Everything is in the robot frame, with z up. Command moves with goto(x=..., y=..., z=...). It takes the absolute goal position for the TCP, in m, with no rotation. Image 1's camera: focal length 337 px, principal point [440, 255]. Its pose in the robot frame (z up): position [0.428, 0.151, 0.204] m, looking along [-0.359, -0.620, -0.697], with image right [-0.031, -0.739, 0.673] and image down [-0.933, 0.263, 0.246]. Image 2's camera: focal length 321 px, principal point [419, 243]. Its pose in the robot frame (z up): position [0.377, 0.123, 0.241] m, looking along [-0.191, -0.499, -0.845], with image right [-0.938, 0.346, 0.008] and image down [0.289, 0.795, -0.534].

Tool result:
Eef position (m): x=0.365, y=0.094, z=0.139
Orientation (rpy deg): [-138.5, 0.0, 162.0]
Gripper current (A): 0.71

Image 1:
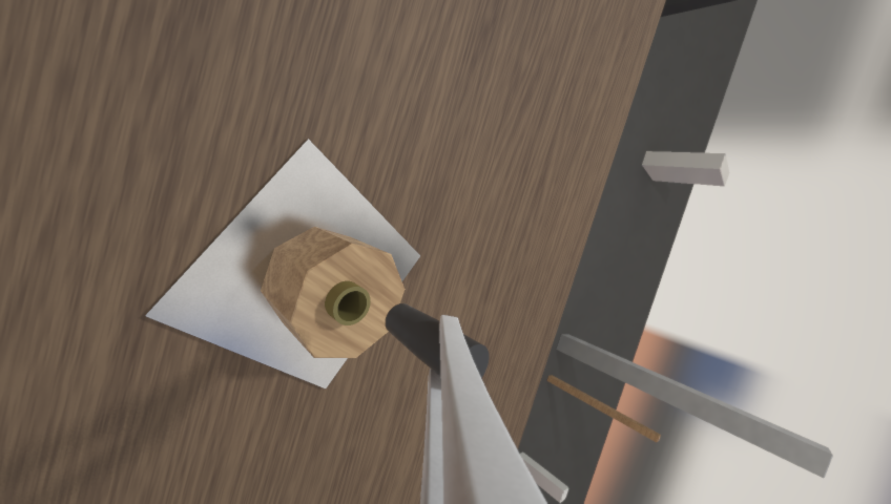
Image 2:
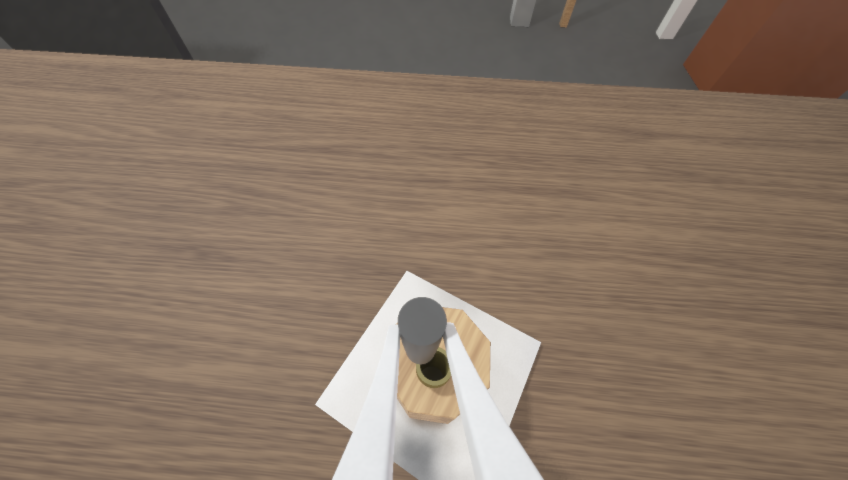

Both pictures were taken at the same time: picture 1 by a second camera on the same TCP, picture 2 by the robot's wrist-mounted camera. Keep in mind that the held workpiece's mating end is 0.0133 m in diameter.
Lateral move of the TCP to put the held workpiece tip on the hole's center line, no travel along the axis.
goto(x=0.359, y=0.096, z=0.139)
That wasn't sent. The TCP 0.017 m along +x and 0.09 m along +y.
goto(x=0.382, y=0.184, z=0.139)
